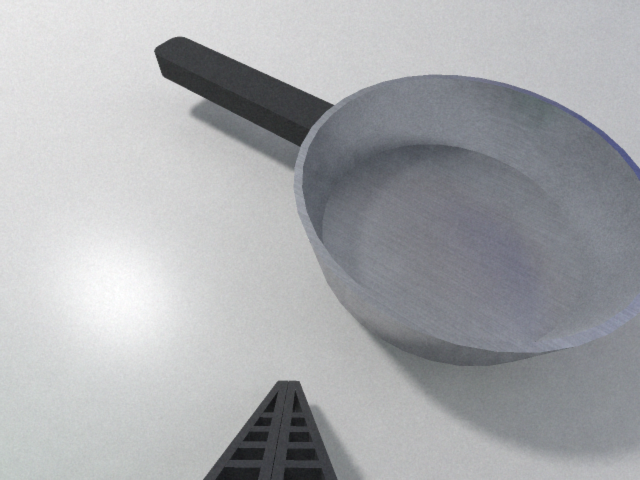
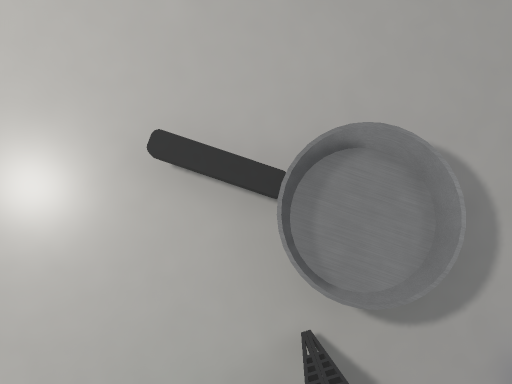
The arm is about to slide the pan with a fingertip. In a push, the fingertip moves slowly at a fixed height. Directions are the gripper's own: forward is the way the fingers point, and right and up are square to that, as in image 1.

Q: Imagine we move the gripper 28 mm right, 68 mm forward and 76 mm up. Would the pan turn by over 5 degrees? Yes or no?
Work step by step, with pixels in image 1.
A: The push goes from (288, 388) to (352, 184).
In image 1, it goes mostly up.
The center of mass is at (437, 210). Projected to the push's height, it's at (434, 217).
The push's line passes left of the center of mass.
Pushing up, left of the center of mass, turns it clockwise.
Answer: Yes

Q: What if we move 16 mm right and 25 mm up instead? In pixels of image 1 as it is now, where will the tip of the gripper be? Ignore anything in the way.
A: (332, 322)
